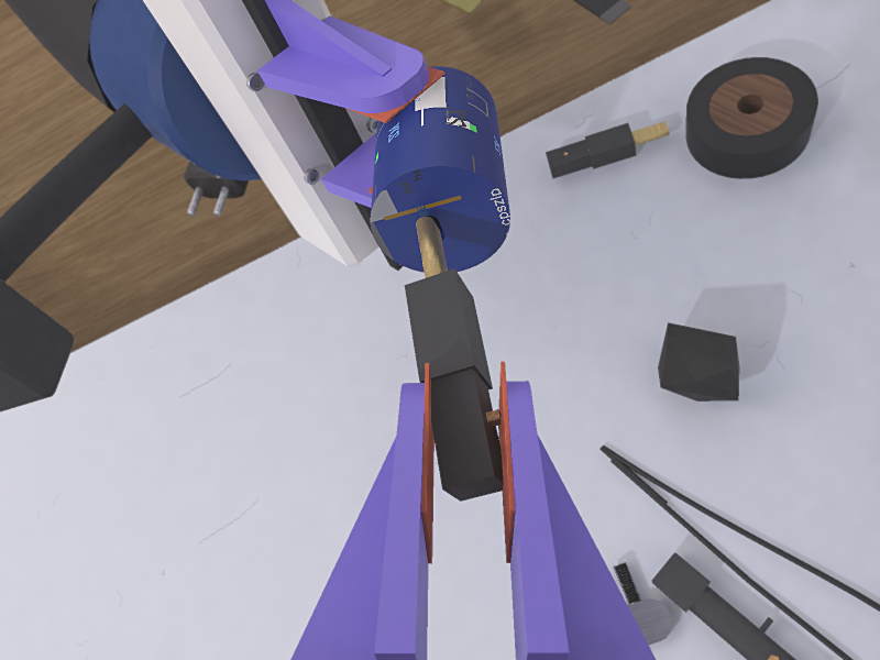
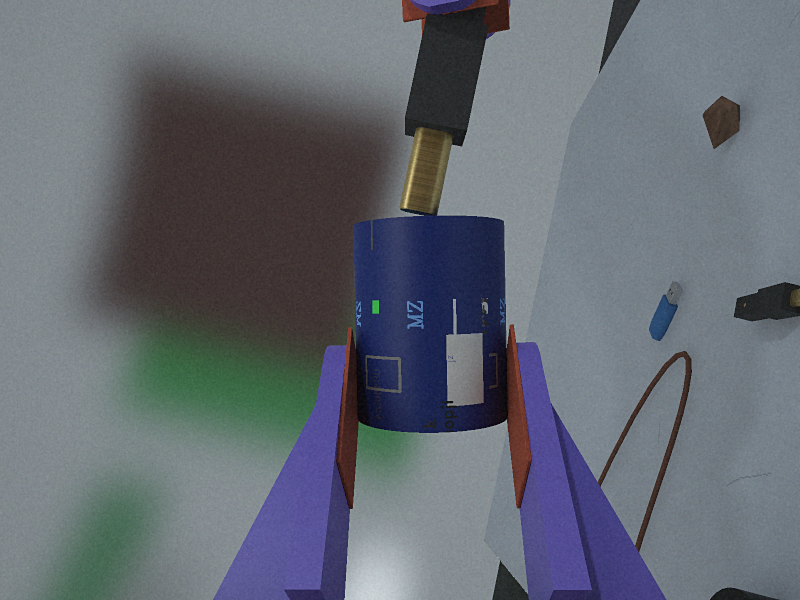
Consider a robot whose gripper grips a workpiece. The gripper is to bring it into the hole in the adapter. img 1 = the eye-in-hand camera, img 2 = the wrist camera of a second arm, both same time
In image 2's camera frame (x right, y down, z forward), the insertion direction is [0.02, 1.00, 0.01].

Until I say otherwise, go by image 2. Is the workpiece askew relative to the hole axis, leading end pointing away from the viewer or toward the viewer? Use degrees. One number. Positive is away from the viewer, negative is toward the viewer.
-4
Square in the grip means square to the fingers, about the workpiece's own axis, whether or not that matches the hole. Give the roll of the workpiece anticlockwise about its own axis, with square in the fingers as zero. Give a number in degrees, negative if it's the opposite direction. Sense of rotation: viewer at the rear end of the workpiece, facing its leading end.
17
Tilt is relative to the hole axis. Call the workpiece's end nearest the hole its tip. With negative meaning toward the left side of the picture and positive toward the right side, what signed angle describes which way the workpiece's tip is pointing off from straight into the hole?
-13°
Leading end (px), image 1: [427, 226]
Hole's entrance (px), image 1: [432, 229]
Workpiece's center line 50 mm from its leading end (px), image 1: [467, 440]
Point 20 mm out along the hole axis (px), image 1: [433, 294]
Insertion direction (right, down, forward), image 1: [-0.02, -0.76, 0.65]
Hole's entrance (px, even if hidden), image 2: [432, 223]
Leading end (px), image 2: [417, 212]
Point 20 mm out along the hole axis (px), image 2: [430, 125]
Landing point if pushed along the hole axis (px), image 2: [418, 223]
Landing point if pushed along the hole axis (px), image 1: [427, 220]
